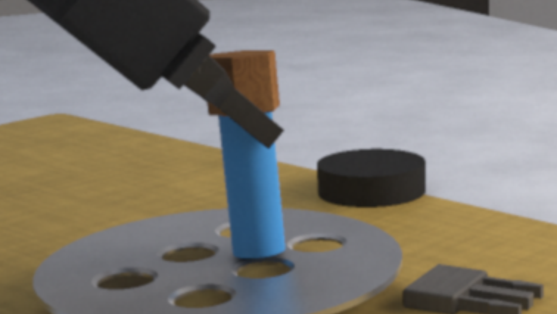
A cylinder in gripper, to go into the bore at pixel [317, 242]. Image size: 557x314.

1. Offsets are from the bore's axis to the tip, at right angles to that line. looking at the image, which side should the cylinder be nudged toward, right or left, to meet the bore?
right

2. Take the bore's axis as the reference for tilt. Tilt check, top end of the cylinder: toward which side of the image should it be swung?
Right

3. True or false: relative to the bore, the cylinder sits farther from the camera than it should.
False

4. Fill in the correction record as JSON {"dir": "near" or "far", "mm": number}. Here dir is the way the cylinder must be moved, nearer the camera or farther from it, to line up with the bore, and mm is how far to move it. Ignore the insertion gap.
{"dir": "far", "mm": 11}

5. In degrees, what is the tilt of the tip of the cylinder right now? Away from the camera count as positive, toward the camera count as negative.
-4.5°

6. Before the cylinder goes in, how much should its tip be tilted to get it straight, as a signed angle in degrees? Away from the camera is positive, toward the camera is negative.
+4.5°

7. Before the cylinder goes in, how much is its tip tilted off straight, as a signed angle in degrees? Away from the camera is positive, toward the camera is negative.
-4.5°
